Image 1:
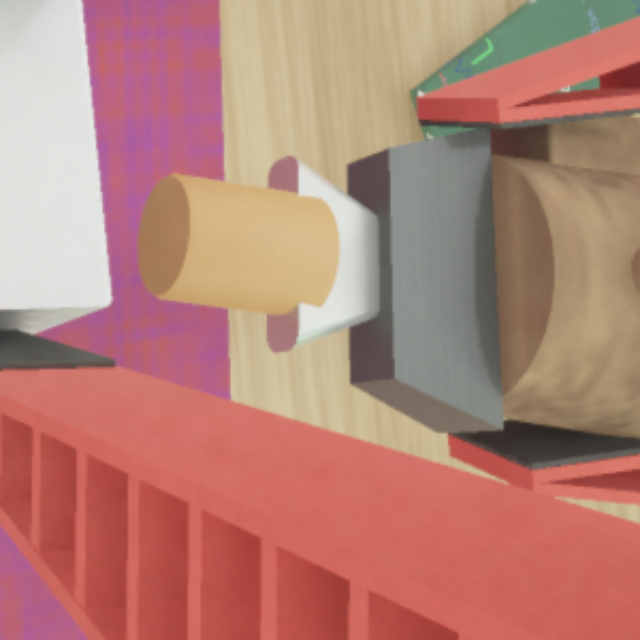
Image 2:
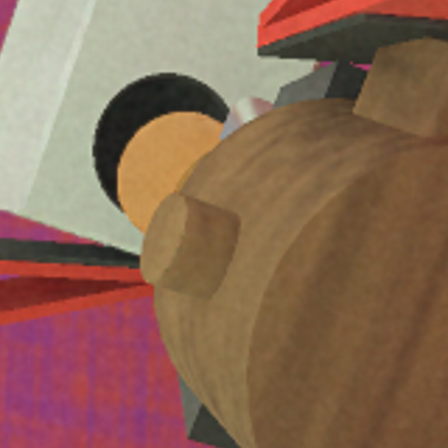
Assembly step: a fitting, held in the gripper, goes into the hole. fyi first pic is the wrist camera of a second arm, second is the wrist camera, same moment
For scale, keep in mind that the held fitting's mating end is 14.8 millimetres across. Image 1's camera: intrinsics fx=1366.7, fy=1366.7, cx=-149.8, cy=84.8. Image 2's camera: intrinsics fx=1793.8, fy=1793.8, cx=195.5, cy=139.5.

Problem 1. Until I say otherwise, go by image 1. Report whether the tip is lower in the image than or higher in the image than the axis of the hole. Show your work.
Tip at (162, 235), hole at (61, 213)
Gap along the axis ≈ 11.6 mm
Pushed straight in, it lands at (67, 237)
Its miss has a component of 24.3 px down in the image
Scale that way ≈ 8.61 px/mm
Offset = 24.3 / 8.61 = 2.8 mm
So: Lower
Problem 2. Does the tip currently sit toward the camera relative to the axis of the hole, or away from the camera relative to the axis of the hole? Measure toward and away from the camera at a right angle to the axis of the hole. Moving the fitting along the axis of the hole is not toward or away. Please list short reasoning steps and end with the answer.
Image 1: tip at (162, 235), hole at (61, 213)
Image 2: tip at (179, 176), hole at (167, 150)
Let g be the gap along the axis, d the offset away from image 1's camera, and s the offset downward in image 1
s ≈ 2.8 mm
In image 1 it looks 11.6 mm out along the axis: 0.95 g - 0.31 d = 11.6
In image 2 it looks 1.6 mm out along the axis: 0.3 g + 0.95 d - 0.05 s = 1.6
Solving: g = 11.6 mm, d = -1.8 mm
So: Toward
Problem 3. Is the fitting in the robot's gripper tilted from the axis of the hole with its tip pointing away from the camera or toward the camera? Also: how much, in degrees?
Toward, 3 deg
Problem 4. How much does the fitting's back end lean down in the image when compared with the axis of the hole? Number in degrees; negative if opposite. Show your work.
Tip at (162, 235)
50 mm back along its center line: (534, 290)
If it were straight, that would be at (548, 226)
The difference has a component of 64.7 px down in the image
At about 8.16 px/mm, that's 64.7 / 8.16 = 7.9 mm
Its back end leans asin(7.9 / 50) = 9° that way, so its tip points up in the image
So: 9
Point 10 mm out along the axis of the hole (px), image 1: (142, 211)
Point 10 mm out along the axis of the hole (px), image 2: (193, 153)
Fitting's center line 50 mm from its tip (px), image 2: (366, 300)
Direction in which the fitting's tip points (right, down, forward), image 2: [-0.33, -0.19, 0.93]
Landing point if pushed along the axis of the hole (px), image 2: (149, 171)
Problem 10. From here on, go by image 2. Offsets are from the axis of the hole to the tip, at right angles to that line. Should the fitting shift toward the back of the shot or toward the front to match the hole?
Toward the back
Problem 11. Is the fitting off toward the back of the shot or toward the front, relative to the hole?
Toward the front
